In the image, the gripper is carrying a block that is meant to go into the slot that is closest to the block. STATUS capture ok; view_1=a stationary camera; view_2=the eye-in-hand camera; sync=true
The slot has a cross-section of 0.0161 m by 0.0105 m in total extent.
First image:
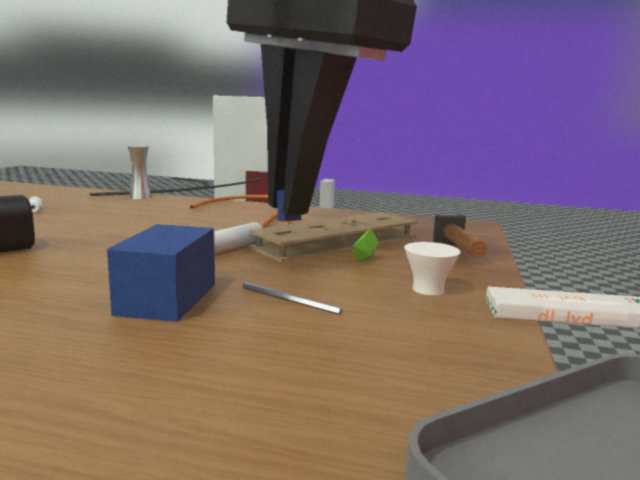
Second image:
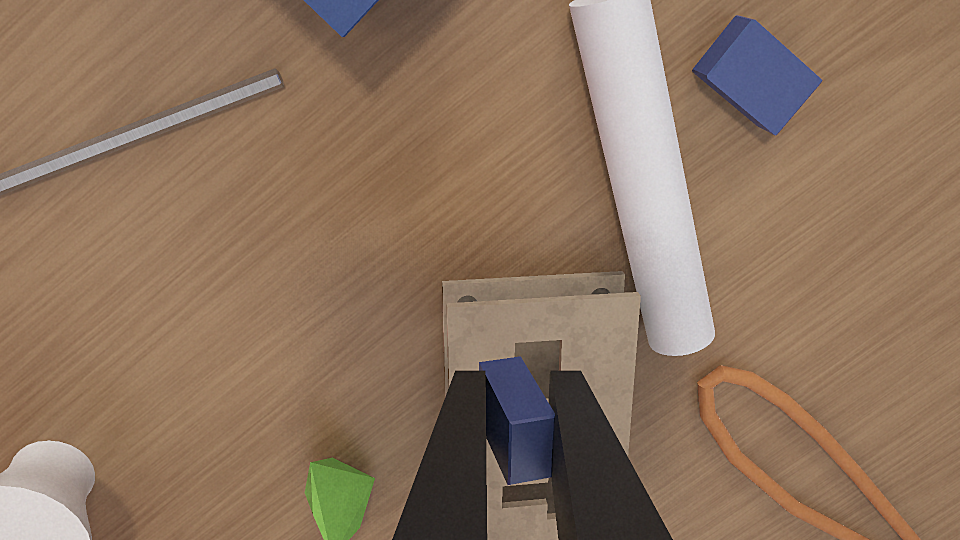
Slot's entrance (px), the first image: [286, 233]
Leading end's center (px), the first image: [289, 220]
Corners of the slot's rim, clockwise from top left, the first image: [272, 233], [290, 230], [299, 233], [280, 236]
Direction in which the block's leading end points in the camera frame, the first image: [0.02, 0.99, 0.12]
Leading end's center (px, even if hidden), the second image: [498, 387]
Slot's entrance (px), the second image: [537, 373]
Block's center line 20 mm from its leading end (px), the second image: [529, 447]
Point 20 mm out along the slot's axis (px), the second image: [556, 424]
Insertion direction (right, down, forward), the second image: [-0.13, -0.38, 0.92]
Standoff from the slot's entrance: 12 mm
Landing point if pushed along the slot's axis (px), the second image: [490, 359]
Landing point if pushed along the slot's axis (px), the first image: [289, 237]

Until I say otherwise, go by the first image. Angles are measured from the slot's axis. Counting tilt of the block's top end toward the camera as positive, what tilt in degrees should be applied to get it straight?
8.0°

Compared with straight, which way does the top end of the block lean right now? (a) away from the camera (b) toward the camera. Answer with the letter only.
a

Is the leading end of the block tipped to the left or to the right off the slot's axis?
Right

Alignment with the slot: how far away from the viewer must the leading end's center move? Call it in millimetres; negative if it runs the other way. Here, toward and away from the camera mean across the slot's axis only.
11

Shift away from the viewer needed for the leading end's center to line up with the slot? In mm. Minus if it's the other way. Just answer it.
11

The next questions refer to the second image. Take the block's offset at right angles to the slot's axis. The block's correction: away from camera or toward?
Away from the camera.

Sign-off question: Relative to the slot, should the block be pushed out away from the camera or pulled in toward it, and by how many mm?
Out away from the camera, 7 mm

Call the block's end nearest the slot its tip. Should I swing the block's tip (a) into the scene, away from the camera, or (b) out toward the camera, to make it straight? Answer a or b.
a

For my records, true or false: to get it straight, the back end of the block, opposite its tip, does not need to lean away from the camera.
True
